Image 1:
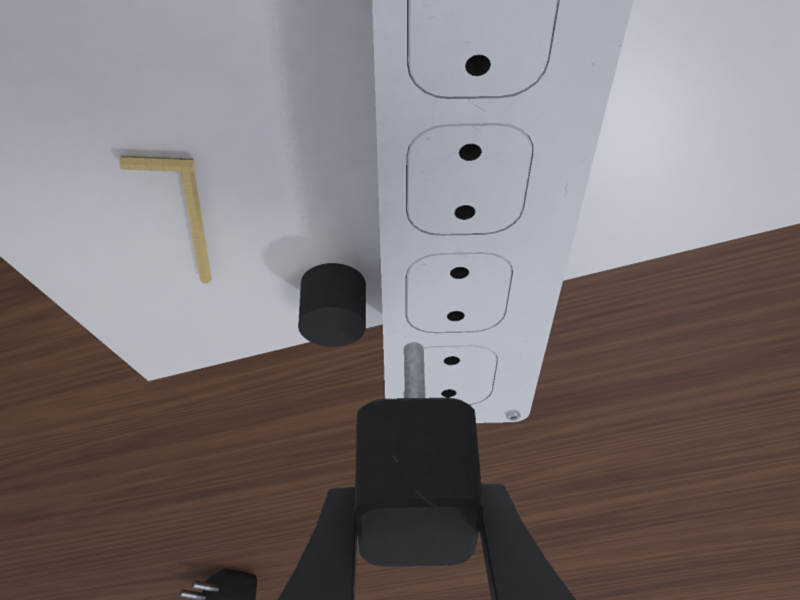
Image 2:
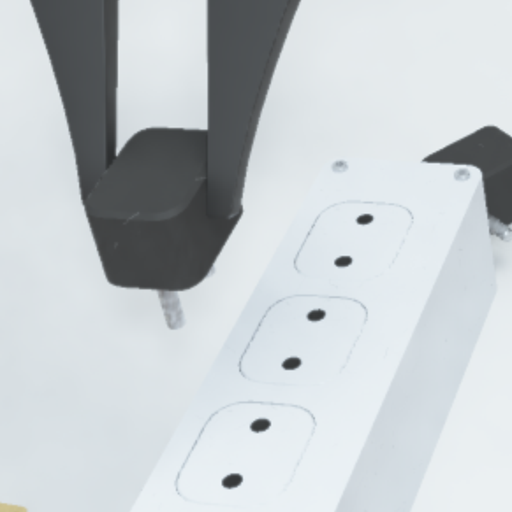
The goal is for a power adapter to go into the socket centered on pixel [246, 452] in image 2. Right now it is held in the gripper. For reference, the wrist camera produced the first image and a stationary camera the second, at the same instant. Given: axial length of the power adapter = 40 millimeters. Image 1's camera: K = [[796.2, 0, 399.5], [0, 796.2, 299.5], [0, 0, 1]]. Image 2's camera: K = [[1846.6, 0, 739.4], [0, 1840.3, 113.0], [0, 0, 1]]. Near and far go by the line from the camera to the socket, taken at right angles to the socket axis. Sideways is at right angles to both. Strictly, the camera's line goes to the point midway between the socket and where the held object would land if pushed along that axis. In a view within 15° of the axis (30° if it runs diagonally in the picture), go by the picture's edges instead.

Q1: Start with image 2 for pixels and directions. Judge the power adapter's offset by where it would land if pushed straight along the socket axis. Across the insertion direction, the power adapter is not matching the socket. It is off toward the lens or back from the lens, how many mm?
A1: Back from the lens, 21.1 mm.

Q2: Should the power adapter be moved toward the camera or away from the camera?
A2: toward the camera

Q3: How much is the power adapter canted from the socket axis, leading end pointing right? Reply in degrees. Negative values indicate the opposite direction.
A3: 1

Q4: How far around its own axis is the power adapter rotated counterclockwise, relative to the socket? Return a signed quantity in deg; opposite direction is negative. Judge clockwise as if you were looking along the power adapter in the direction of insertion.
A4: 0

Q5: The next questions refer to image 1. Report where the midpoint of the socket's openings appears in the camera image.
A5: (457, 295)

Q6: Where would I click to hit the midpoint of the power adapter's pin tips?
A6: (413, 369)

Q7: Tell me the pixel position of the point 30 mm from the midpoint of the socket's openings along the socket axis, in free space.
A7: (466, 390)

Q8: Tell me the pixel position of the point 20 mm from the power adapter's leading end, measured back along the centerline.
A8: (415, 448)

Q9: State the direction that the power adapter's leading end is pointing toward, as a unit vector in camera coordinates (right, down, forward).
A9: [-0.02, -0.80, 0.60]

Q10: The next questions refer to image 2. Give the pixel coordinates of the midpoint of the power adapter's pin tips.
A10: (192, 298)

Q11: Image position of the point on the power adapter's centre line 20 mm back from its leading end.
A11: (174, 235)

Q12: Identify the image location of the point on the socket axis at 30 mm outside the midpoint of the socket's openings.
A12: (223, 362)

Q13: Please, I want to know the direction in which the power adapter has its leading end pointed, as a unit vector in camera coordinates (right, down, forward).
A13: [0.04, 0.81, 0.58]

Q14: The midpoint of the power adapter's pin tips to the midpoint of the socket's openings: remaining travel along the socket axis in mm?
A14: 34.2 mm

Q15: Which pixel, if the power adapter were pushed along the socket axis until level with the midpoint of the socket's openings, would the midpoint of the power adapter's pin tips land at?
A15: (219, 401)

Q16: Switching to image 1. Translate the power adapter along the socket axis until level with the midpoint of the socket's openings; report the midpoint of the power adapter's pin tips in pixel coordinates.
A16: (408, 256)
